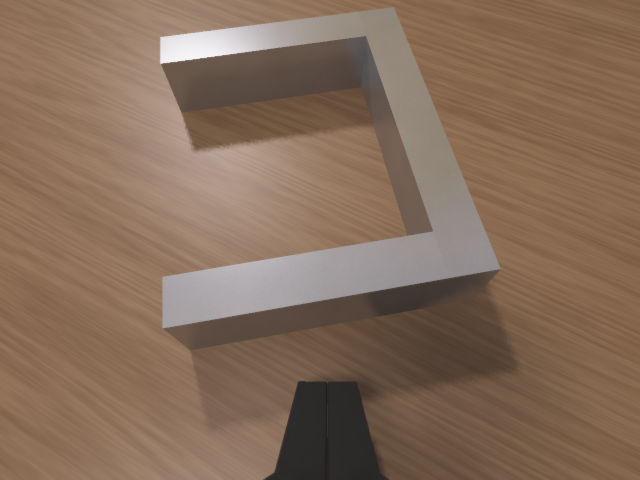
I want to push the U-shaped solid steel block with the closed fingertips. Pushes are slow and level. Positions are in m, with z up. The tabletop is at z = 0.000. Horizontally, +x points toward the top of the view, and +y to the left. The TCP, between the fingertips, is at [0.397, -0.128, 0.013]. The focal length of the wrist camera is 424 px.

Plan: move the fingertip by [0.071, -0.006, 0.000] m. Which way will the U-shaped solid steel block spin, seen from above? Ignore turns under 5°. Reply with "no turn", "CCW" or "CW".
no turn
